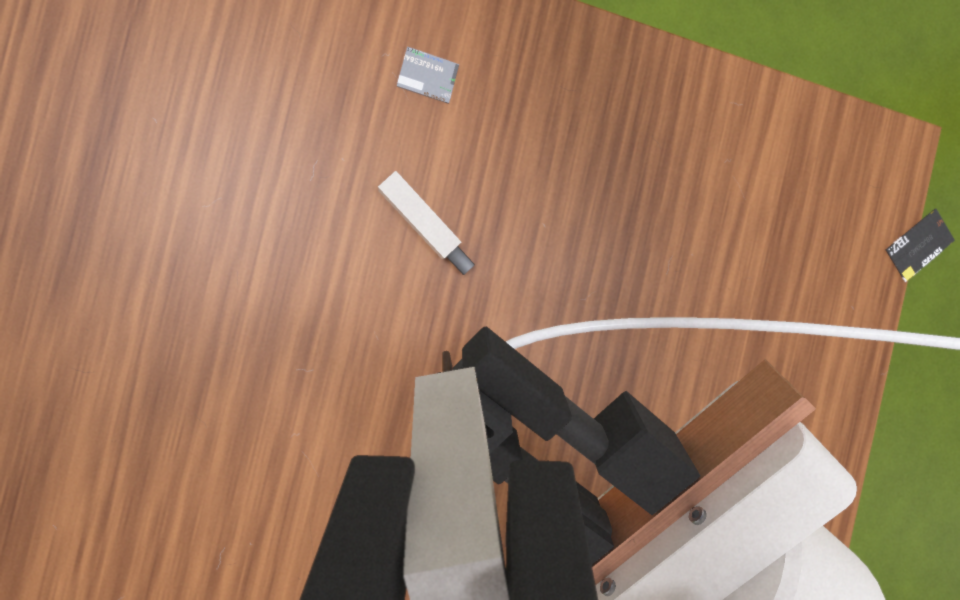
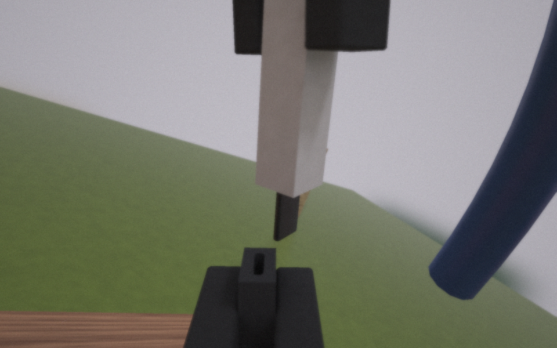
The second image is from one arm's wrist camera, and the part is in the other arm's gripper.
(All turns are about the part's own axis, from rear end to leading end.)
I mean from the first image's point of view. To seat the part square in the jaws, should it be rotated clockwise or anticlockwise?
Clockwise
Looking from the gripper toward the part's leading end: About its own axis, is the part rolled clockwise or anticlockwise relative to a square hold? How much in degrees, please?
Anticlockwise, 10°
